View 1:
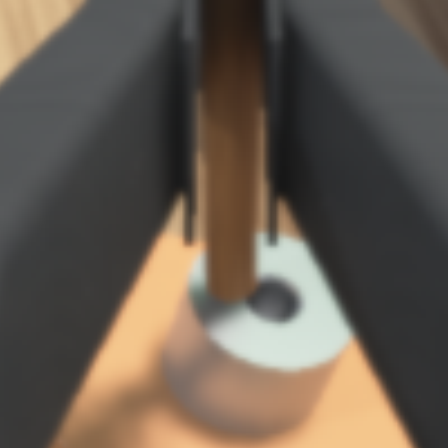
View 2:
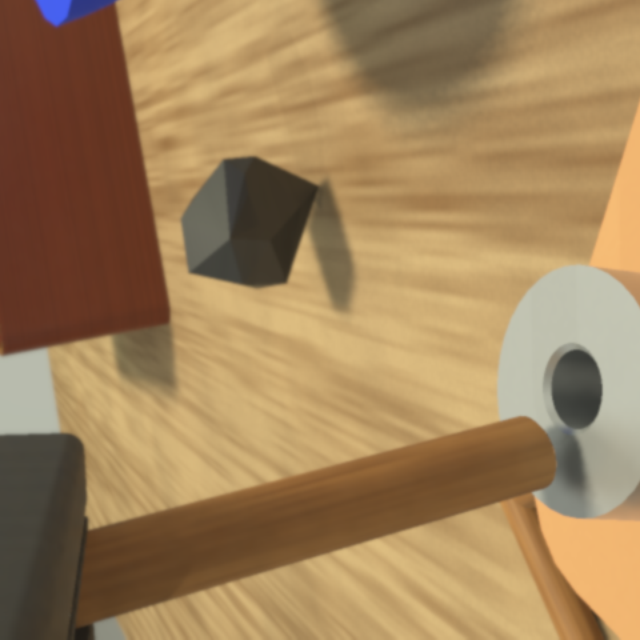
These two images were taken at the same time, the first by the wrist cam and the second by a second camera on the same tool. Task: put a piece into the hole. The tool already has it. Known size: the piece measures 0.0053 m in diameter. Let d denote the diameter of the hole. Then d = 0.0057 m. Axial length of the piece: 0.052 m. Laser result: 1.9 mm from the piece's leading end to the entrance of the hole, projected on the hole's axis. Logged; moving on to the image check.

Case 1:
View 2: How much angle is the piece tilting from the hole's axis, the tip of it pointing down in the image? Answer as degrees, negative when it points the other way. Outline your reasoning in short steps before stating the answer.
Tip at (534, 451)
30 mm back along its center line: (150, 558)
If it were straight, that would be at (141, 427)
The difference has a component of 130.3 px down in the image
At about 16.5 px/mm, that's 130.3 / 16.5 = 7.9 mm
Its tail end leans asin(7.9 / 30) = 15° that way, so its tip points up in the image
Answer: -15
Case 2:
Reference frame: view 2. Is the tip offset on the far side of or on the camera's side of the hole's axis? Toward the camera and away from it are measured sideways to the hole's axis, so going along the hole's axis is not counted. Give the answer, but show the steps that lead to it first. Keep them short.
View 2: tip at (534, 451), hole at (571, 388)
View 1: tip at (231, 282), hole at (273, 298)
Let g be the gap along the axis, d the offset away from view 2's camera, and s the offset downward in view 2
s ≈ 4.6 mm
In view 2 it looks 2.5 mm out along the axis: 0.78 g + 0.62 d - 0.02 s = 2.5
In view 1 it looks -4.6 mm across the axis (right is positive): -0.66 d - 0.75 s = -4.6
Solving: g = 1.9 mm, d = 1.7 mm
Answer: Far side
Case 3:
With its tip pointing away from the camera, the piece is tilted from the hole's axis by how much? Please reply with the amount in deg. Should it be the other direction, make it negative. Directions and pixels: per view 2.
1
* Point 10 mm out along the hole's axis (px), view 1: (299, 238)
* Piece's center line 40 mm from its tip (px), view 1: (231, 28)
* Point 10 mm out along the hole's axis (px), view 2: (452, 378)
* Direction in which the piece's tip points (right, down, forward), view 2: [0.92, -0.12, 0.38]
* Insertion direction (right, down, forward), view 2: [0.94, 0.14, 0.32]
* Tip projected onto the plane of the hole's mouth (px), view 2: (556, 452)
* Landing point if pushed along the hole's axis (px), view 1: (226, 293)
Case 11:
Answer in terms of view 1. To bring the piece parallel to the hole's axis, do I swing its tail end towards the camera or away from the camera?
Away
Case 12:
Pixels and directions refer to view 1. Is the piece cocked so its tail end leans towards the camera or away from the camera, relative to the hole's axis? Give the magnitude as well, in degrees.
Towards, 11°
